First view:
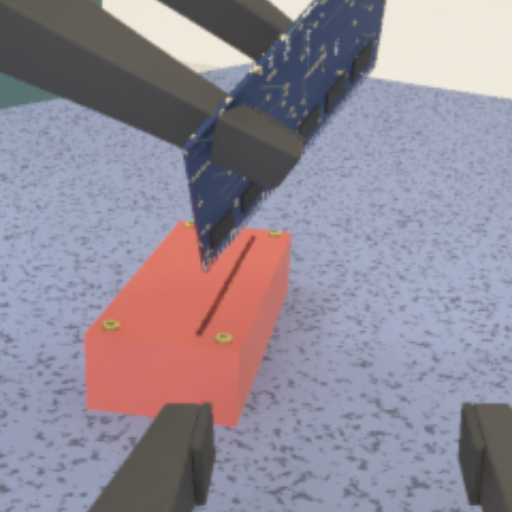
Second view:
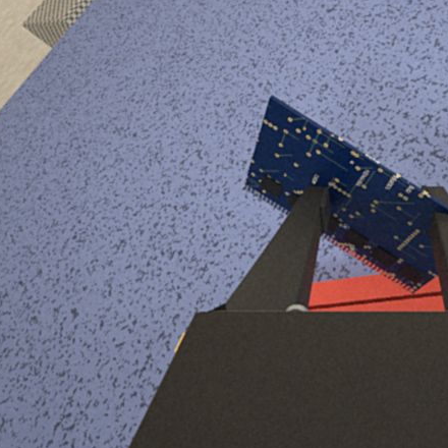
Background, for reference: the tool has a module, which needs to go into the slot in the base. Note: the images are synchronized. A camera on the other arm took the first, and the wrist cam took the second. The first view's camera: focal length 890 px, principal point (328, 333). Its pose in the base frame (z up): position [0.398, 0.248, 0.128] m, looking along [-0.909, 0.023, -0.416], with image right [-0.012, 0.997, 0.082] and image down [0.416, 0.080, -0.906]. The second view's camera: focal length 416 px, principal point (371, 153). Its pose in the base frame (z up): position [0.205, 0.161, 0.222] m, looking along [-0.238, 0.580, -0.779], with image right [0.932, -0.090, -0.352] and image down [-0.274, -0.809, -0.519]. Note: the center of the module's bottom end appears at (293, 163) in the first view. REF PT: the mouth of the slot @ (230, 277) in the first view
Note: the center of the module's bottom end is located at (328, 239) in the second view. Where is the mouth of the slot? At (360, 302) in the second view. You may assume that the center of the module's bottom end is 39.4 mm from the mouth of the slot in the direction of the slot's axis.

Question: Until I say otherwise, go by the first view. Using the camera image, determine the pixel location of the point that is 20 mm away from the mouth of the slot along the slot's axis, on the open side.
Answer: (232, 218)
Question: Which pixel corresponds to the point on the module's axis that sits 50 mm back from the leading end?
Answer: (298, 51)
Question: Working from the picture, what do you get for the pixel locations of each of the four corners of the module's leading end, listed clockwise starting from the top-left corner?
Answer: (367, 69), (372, 72), (211, 267), (206, 264)
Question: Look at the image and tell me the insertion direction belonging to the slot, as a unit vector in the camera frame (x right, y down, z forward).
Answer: [-0.08, 0.91, 0.42]
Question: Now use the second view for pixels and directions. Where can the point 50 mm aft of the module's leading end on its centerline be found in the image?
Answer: (370, 182)
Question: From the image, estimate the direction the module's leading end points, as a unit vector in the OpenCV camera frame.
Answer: [-0.37, 0.57, 0.73]
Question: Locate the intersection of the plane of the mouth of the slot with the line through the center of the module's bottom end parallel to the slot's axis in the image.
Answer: (361, 266)
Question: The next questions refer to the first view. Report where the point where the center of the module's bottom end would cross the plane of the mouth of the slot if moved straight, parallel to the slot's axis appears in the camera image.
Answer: (285, 284)
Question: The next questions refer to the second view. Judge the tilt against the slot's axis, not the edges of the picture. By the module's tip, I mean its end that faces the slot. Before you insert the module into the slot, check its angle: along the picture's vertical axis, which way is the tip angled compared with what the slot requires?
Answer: Down
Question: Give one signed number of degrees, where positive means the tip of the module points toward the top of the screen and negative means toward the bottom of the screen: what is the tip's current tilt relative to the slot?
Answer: -4
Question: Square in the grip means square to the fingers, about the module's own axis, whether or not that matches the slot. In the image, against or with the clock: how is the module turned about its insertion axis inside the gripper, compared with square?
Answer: with the clock
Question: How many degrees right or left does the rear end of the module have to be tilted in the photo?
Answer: 42° left.
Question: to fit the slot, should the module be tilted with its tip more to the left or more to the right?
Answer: right
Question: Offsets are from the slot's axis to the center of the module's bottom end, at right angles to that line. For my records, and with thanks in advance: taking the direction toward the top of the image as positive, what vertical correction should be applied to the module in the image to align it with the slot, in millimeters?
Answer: -18.1 mm
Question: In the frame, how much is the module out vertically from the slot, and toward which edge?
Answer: 18.1 mm, toward the top edge
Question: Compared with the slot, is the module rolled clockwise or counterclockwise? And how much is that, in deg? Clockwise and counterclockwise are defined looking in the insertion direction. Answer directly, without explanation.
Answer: clockwise, 25 degrees
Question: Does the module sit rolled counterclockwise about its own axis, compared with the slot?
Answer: no
